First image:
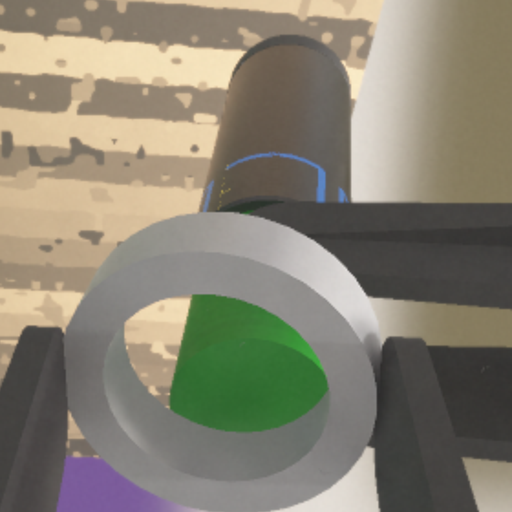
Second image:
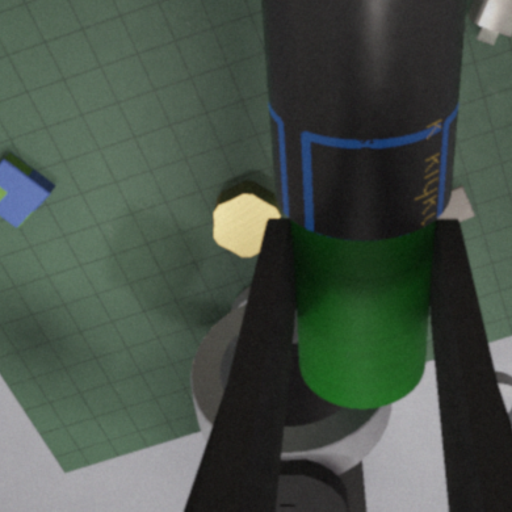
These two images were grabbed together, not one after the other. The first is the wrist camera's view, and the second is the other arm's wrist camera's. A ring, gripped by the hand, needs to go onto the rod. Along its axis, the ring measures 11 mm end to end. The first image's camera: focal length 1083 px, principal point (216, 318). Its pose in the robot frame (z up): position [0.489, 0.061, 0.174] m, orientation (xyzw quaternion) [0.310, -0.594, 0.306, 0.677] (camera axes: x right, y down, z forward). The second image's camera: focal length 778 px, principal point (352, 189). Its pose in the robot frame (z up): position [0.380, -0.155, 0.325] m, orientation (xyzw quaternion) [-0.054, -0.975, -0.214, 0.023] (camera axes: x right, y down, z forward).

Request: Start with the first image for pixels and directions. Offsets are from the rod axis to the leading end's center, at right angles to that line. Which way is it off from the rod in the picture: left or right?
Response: Left
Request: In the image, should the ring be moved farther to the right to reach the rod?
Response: Yes
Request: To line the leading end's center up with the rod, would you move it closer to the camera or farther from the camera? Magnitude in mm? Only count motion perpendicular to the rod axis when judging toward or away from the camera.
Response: 14.3 mm farther
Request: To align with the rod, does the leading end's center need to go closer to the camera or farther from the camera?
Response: Farther
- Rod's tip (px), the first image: (252, 408)
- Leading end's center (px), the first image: (229, 346)
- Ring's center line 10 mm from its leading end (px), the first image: (216, 388)
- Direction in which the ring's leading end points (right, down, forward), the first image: [0.19, -0.53, 0.83]
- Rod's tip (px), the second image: (362, 359)
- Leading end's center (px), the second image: (292, 364)
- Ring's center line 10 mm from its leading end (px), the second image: (295, 394)
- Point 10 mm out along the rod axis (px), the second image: (362, 393)
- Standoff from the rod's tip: 5.3 mm
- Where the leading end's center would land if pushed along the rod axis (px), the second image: (291, 346)
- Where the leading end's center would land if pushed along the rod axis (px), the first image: (232, 326)
